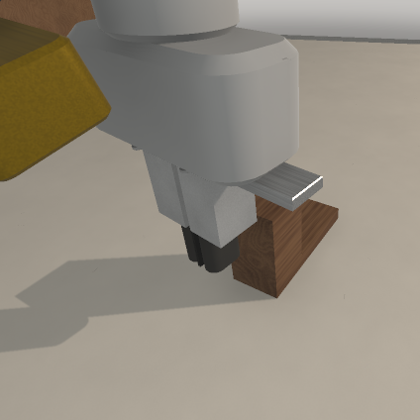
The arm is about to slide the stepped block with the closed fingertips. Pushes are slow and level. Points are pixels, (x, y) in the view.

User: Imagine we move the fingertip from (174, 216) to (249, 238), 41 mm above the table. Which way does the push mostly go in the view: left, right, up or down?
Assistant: right

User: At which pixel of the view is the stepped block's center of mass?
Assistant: (275, 234)

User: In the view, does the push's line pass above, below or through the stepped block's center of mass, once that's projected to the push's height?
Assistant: Below it

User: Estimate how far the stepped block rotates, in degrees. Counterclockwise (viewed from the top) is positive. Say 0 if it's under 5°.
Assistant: 28
